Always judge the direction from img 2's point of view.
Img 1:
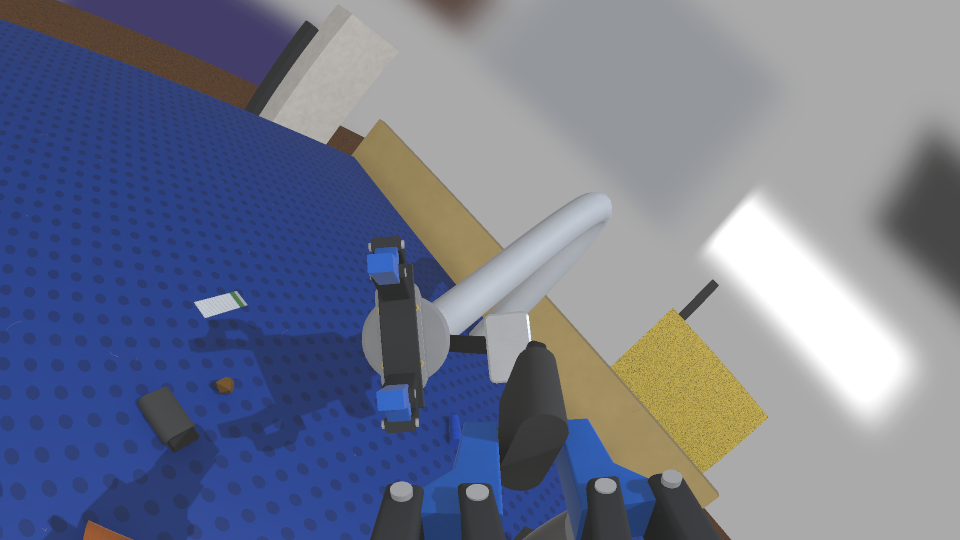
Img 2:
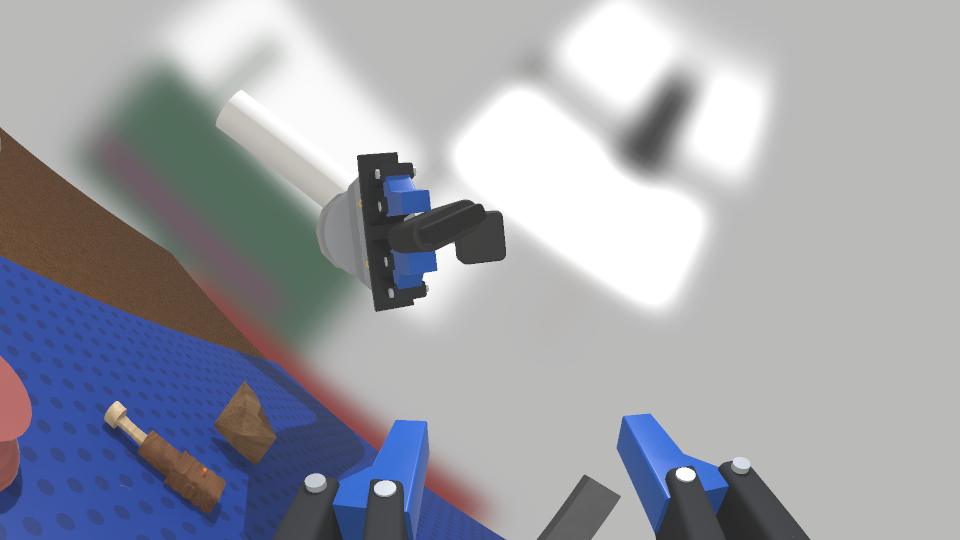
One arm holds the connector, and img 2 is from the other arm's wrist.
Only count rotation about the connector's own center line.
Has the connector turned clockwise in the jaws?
No

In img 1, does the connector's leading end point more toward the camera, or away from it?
Away
